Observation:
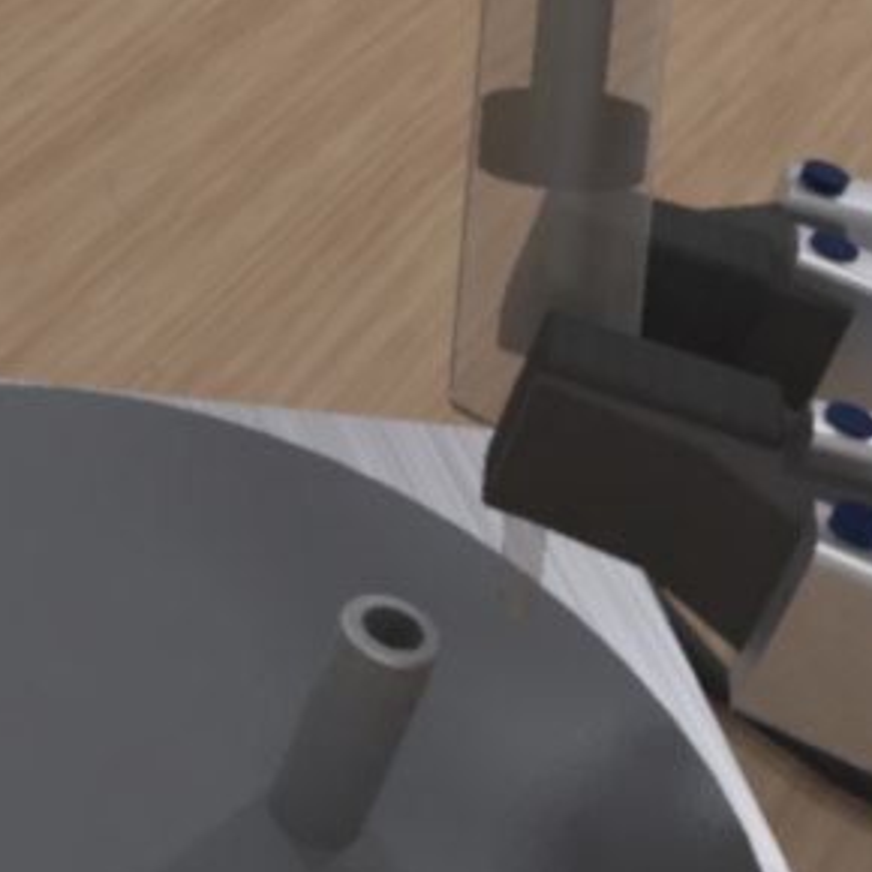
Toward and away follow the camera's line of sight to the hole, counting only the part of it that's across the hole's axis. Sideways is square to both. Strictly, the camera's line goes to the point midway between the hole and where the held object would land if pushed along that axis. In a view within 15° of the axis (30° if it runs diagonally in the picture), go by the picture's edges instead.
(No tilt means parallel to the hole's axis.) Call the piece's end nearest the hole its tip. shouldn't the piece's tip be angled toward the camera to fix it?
no

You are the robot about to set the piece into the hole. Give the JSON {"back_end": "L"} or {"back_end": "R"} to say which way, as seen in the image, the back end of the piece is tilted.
{"back_end": "L"}

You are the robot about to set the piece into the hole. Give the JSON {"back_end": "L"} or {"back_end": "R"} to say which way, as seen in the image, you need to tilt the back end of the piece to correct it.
{"back_end": "R"}

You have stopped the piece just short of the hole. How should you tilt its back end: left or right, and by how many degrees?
Right, 16°

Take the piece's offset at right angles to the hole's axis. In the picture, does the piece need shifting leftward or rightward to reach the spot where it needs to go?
It needs shifting leftward.
